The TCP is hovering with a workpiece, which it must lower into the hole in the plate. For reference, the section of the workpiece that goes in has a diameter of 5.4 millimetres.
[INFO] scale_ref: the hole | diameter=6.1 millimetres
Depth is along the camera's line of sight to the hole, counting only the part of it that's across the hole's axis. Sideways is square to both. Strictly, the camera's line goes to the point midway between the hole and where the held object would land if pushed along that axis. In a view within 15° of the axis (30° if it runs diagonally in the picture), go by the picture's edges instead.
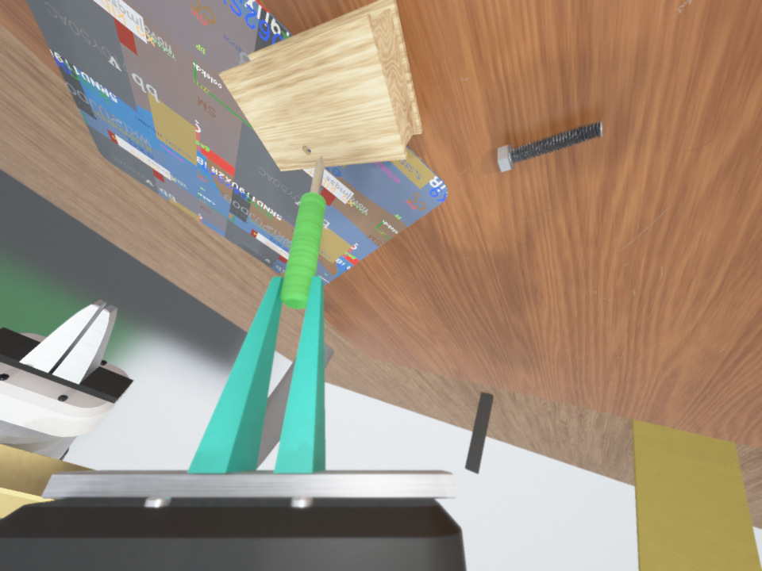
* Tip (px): (321, 156)
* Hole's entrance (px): (306, 150)
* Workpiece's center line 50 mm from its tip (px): (310, 216)
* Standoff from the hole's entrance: 2.9 mm
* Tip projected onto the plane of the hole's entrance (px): (324, 153)
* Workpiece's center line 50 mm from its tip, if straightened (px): (274, 211)
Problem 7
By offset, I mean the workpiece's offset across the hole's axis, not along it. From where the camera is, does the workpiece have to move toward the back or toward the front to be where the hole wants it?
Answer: back
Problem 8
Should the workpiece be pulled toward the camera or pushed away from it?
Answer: pushed
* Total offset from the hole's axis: 12.3 mm
